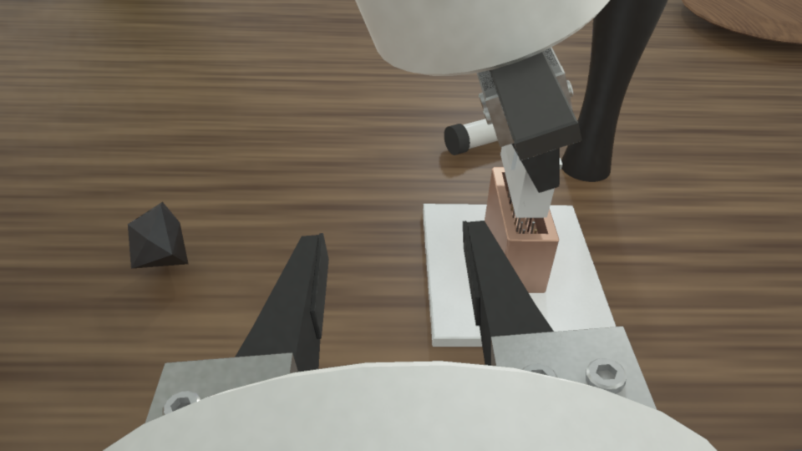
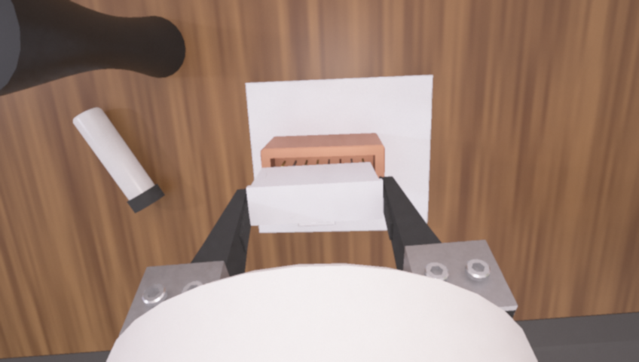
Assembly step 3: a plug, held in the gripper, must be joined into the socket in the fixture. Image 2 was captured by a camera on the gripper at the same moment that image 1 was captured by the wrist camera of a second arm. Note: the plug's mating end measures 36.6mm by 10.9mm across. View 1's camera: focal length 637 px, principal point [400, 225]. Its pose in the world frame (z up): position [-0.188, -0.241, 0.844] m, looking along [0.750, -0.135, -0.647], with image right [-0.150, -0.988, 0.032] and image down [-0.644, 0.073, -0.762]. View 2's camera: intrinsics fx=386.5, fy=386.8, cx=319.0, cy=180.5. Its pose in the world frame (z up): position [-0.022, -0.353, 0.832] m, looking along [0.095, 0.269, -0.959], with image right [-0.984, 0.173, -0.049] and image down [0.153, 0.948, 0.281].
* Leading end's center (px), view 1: [522, 184]
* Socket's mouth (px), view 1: [523, 201]
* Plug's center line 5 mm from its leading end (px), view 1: [524, 174]
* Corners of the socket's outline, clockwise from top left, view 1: [501, 171], [530, 172], [548, 234], [516, 233]
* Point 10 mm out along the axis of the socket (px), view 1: [527, 179]
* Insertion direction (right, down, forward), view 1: [-0.03, 0.76, 0.65]
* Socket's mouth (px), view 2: [322, 172]
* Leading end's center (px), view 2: [316, 180]
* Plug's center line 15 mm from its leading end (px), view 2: [316, 193]
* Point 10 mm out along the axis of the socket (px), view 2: [321, 180]
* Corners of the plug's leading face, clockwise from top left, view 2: [262, 167], [370, 161], [370, 192], [265, 198]
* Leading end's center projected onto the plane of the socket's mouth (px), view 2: [317, 175]
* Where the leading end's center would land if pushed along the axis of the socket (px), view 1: [519, 198]

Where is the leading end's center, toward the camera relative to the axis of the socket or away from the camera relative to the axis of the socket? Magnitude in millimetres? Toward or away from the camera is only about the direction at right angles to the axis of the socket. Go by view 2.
1.5 mm away

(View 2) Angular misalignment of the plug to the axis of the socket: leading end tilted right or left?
Left

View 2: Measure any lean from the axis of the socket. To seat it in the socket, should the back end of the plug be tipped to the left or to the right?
left

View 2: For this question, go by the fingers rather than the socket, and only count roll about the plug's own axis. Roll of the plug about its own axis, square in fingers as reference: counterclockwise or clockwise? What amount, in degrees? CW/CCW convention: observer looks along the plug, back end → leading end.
2° clockwise
